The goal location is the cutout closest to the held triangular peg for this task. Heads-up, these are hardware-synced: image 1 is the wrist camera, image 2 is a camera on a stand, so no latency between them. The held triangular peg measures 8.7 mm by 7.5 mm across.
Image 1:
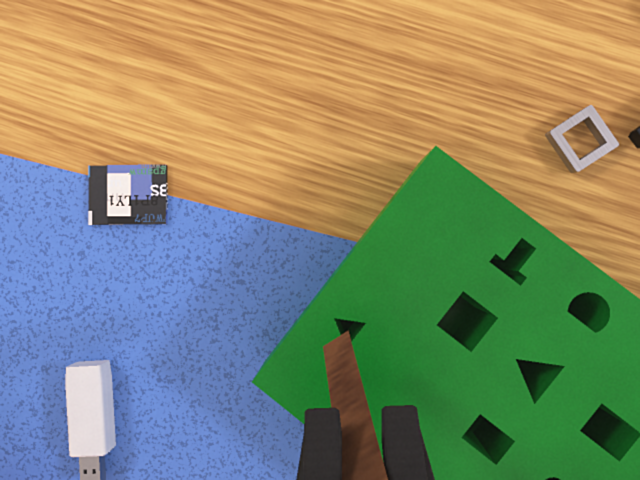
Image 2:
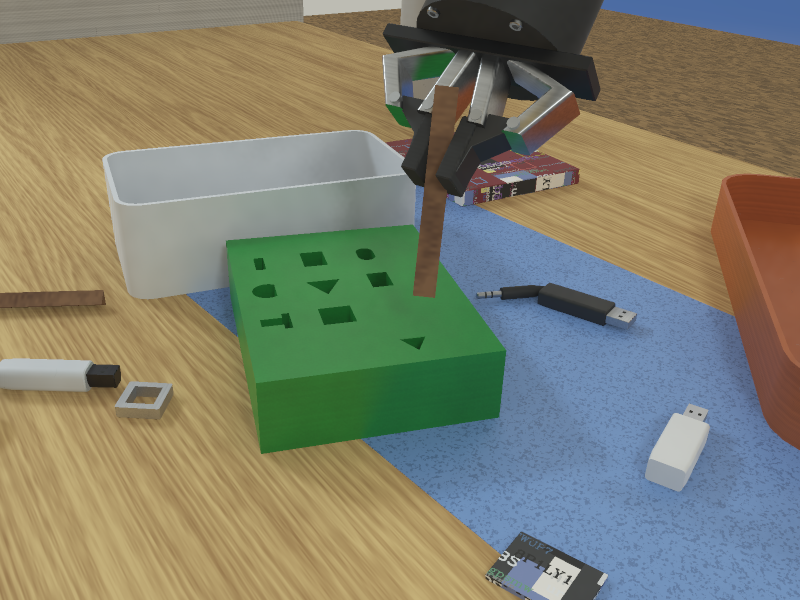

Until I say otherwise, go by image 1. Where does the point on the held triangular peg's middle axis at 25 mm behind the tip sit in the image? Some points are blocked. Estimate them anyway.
(350, 390)
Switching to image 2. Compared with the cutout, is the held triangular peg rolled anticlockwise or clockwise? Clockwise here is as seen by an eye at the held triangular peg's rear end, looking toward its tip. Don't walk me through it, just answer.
anticlockwise
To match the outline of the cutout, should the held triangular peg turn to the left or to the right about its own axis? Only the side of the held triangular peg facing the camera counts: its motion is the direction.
left
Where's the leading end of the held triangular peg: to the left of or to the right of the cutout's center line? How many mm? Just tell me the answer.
3 mm right
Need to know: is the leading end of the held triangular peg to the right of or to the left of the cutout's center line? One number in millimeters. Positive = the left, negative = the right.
-3
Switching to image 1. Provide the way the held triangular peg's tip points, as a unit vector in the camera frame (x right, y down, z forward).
[-0.03, -0.23, 0.97]
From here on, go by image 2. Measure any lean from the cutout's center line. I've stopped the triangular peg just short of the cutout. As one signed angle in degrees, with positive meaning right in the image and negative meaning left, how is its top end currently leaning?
4°
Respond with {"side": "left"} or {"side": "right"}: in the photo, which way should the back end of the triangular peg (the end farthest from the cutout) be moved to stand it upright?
{"side": "left"}
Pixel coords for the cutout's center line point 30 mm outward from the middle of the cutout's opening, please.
(417, 275)
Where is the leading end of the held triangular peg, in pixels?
(423, 295)
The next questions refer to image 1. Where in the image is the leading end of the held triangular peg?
(340, 345)
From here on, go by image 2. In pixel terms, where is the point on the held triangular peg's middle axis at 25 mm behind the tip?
(430, 232)
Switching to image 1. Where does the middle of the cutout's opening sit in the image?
(348, 329)
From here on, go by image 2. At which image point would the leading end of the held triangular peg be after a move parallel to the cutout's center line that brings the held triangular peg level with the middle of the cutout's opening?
(421, 343)
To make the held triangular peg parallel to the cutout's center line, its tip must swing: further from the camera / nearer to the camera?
further
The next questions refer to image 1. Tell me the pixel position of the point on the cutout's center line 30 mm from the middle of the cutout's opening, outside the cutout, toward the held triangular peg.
(350, 348)
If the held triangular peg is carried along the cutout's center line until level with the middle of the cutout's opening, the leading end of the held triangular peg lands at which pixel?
(340, 332)
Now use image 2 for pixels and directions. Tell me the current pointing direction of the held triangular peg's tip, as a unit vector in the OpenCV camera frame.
[-0.10, 0.97, 0.24]
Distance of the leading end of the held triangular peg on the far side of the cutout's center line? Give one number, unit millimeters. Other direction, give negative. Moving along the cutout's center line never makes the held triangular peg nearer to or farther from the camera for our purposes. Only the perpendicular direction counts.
-1
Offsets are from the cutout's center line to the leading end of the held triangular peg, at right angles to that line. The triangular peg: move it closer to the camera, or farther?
Farther
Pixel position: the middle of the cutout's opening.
(414, 341)
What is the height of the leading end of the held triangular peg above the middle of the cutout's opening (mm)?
22
